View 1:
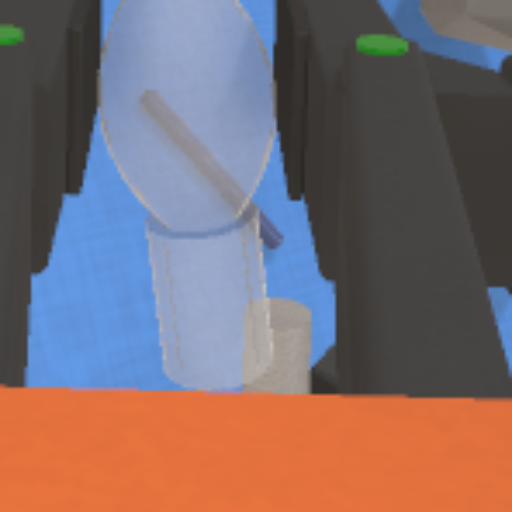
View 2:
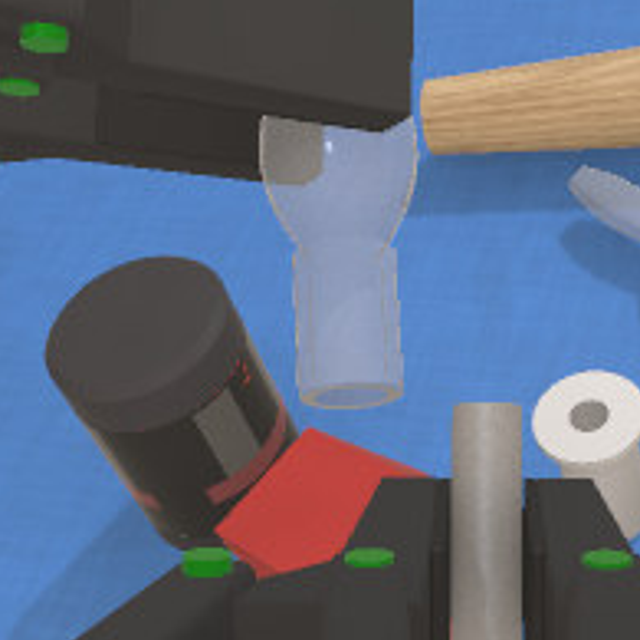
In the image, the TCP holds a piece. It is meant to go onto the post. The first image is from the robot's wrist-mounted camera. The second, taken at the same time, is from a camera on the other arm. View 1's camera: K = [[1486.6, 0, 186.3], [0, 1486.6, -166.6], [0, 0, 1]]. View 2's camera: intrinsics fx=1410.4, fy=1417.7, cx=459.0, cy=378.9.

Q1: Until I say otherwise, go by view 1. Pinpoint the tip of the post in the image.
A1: [278, 313]

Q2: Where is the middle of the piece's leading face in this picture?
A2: [219, 362]

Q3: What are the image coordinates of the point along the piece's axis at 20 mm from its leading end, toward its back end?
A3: [200, 208]

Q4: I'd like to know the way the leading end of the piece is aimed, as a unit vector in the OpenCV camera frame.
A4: [0.12, 0.98, 0.16]

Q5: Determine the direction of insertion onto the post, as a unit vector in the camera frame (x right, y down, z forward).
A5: [-0.02, 0.99, 0.15]

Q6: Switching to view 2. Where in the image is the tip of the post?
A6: [487, 406]

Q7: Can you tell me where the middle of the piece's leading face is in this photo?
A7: [351, 397]

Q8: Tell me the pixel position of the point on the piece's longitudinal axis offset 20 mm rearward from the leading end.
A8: [343, 248]

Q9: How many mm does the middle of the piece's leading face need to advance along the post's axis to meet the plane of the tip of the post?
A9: 1.1 mm

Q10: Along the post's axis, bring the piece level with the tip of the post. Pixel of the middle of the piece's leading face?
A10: [351, 405]

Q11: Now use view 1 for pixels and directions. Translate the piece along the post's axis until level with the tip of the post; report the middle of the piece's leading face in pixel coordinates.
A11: [219, 370]

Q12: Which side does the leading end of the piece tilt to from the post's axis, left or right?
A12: right

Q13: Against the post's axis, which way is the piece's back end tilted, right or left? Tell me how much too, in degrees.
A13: 8 deg left

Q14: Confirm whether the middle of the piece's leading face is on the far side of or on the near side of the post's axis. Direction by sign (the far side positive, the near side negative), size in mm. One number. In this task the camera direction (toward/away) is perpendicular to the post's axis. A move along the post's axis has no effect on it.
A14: -15.8

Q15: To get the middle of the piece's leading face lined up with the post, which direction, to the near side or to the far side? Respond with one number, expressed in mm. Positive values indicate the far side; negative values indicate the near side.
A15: 15.8

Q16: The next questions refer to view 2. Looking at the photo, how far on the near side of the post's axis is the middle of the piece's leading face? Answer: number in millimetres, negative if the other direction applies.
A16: -0.7

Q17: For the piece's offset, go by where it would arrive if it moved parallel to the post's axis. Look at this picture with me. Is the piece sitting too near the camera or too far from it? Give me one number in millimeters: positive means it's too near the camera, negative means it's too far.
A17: -0.7 mm
